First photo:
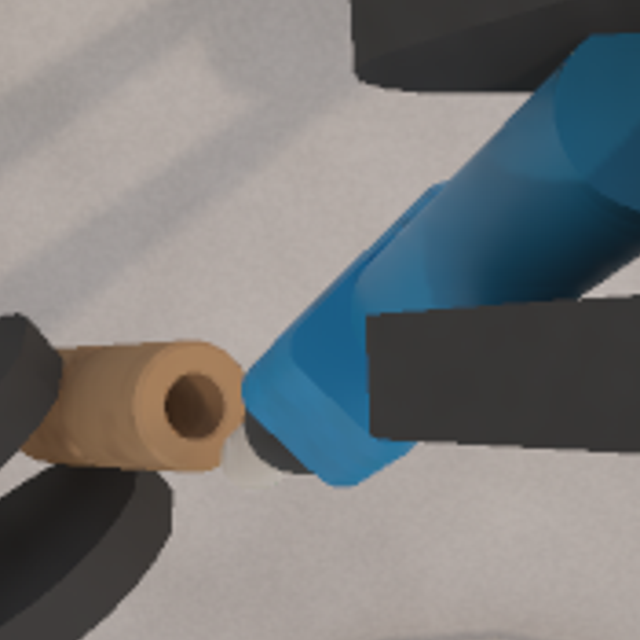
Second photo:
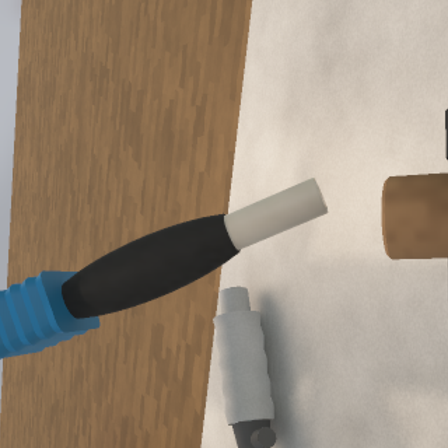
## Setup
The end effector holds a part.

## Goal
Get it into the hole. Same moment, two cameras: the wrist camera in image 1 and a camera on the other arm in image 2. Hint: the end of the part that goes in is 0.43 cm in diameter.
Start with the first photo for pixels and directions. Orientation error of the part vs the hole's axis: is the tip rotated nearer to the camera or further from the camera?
Further
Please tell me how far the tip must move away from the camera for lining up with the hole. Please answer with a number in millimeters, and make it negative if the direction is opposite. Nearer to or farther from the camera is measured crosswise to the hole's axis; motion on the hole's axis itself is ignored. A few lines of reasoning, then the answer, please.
The first photo: tip at [253, 459], hole at [196, 406]
The second photo: tip at [321, 195], hole at [387, 218]
Let g be the gap along the axis, d the offset away from the first photo's camera, and s the offset downward in the first photo
s ≈ 3.4 mm
In the first photo it looks 3.6 mm out along the axis: 0.48 g + 0.88 d - 0.02 s = 3.6
In the second photo it looks 7.0 mm out along the axis: 0.99 g - 0.11 d + 0.1 s = 7.0
Solving: g = 6.8 mm, d = 0.5 mm
So: -0.5
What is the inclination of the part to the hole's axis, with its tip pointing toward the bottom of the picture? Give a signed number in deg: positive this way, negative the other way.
10
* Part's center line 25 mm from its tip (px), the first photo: [339, 385]
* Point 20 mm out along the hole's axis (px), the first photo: [361, 407]
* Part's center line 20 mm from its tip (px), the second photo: [162, 262]
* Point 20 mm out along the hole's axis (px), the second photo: [216, 225]
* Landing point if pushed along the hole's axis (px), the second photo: [384, 191]
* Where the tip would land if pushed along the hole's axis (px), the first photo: [201, 456]
